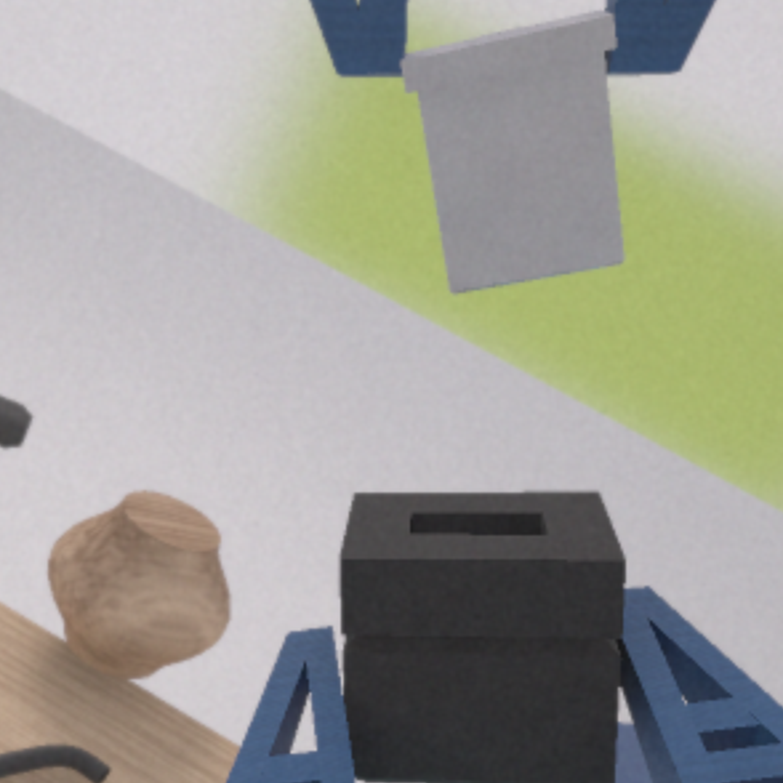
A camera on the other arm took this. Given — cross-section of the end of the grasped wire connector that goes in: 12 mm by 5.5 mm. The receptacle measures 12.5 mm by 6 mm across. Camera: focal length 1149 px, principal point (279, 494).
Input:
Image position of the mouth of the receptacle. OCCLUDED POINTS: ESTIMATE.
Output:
(477, 523)
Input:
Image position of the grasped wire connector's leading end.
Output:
(533, 270)
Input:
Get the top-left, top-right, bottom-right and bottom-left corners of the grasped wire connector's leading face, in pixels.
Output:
(449, 276), (613, 246), (625, 264), (450, 296)
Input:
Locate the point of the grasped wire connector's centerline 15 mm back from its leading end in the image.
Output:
(504, 52)
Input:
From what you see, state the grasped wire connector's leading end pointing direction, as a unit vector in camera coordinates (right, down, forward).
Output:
[0.21, 0.89, 0.40]
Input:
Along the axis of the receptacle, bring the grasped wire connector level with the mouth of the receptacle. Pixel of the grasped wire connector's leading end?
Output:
(526, 602)
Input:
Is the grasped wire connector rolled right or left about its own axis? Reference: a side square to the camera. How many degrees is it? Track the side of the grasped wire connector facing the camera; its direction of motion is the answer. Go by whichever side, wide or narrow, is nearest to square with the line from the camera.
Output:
right, 2°
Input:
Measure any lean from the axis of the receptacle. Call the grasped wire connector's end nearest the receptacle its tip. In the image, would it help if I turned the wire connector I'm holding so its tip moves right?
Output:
No
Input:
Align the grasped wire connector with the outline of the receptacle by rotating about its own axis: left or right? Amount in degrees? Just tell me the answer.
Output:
0°
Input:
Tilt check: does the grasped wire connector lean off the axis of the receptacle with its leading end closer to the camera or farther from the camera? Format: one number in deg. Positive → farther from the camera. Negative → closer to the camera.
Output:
7
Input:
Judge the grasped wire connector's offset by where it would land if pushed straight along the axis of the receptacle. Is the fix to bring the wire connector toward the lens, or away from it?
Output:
Away from the lens, 17.8 mm.
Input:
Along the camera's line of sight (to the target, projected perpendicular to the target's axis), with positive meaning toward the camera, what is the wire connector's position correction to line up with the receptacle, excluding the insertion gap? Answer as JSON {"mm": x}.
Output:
{"mm": -17.8}
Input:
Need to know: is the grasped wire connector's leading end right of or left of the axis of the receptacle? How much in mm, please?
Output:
right, 4.2 mm
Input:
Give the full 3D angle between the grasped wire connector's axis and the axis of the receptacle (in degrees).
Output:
11°
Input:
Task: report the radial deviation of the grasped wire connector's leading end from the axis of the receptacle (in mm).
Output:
18.3 mm
